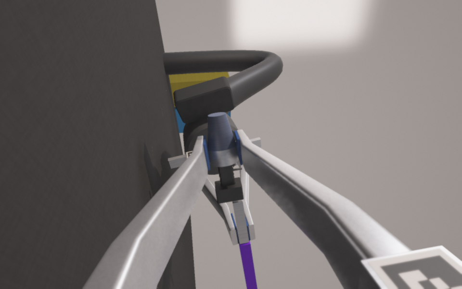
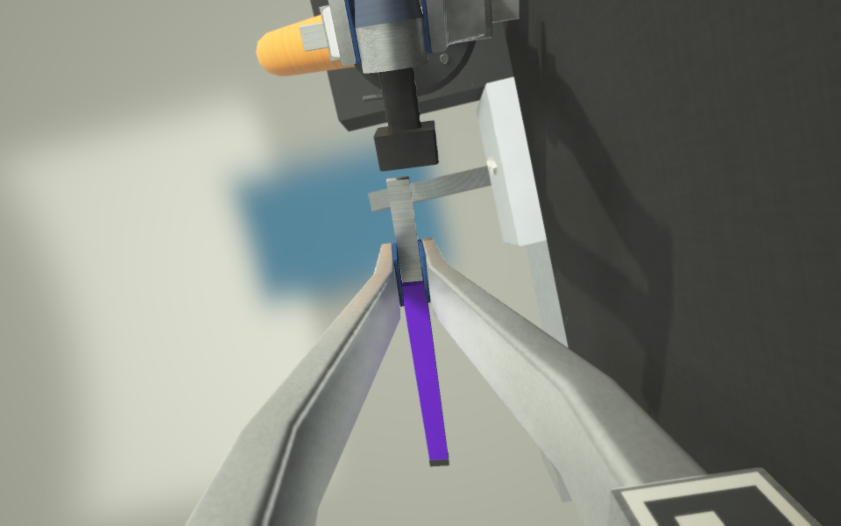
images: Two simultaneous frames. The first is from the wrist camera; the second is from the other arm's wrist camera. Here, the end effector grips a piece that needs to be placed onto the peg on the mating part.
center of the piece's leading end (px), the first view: (230, 196)
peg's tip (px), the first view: (237, 200)
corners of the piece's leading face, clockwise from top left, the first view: (216, 193), (241, 189), (244, 199), (217, 204)
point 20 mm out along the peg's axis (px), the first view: (233, 176)
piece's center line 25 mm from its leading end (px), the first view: (224, 164)
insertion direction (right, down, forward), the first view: [0.15, 0.91, 0.38]
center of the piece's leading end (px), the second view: (409, 162)
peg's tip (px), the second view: (397, 177)
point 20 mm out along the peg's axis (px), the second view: (388, 112)
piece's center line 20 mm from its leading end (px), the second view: (399, 94)
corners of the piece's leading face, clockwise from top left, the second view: (383, 160), (438, 153), (439, 164), (379, 172)
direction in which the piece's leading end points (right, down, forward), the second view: [0.13, 0.86, 0.49]
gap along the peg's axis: 4.5 mm
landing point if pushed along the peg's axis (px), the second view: (411, 176)
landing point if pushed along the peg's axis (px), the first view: (231, 201)
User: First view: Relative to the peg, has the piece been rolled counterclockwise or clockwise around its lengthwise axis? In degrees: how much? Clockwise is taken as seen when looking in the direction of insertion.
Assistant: 0°
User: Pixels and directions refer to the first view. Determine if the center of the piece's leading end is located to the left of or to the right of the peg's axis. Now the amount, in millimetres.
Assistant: 4.6 mm left
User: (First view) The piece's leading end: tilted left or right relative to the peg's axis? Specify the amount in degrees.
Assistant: 1° left
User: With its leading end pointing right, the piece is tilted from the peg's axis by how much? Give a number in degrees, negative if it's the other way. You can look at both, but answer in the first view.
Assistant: -1
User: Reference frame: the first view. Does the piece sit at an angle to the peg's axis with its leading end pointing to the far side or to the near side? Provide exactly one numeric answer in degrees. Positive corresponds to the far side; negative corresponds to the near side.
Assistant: -1
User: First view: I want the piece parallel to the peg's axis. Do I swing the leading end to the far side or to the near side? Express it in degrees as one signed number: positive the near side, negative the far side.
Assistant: -1
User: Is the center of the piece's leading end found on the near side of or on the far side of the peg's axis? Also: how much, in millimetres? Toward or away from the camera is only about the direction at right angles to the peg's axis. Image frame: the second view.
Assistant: 0.6 mm to the near side
